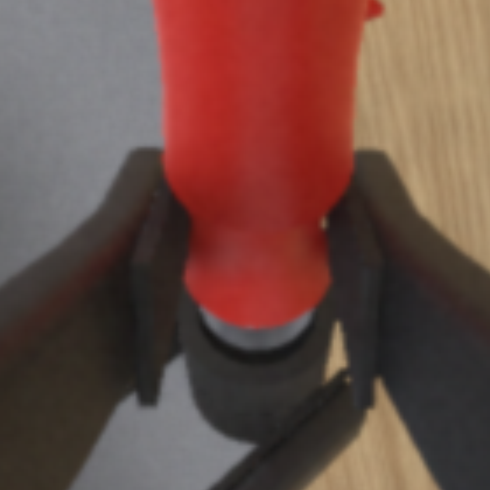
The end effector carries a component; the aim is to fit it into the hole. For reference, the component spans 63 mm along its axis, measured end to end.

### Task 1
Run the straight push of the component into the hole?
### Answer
Yes. It's lined up and straight, so push it straight in.
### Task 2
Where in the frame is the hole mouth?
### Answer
(257, 307)
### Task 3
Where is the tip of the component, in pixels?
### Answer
(257, 297)
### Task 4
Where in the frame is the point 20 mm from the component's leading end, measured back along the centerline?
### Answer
(257, 208)
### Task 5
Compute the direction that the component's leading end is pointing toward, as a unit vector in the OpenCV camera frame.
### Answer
[0.00, 0.60, 0.80]
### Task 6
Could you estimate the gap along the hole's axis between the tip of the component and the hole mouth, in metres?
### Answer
0.0030
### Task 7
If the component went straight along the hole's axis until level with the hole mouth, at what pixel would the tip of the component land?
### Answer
(257, 307)
